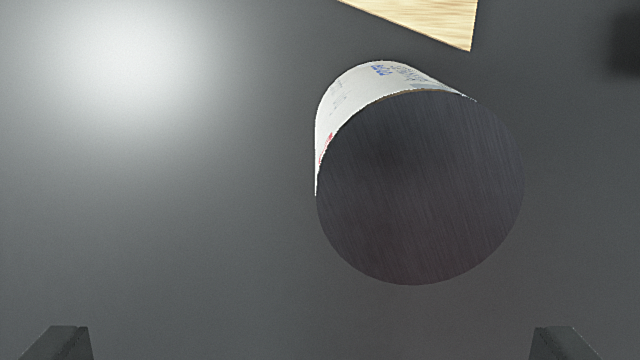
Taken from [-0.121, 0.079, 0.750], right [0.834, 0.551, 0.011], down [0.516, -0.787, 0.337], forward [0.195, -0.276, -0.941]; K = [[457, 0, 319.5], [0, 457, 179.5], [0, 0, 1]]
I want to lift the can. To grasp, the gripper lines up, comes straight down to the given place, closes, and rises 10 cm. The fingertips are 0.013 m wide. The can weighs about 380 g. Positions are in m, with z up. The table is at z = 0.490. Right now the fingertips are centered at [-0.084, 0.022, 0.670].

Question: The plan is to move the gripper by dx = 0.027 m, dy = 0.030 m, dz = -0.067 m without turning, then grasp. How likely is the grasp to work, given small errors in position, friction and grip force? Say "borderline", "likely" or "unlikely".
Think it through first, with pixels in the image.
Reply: Open fingertips: [289, 192] and [559, 193]
Their height above the table: 0.113 m
Way in: clear.
Between the pads: nothing. They close 0.003 m short of it.
Answer: unlikely
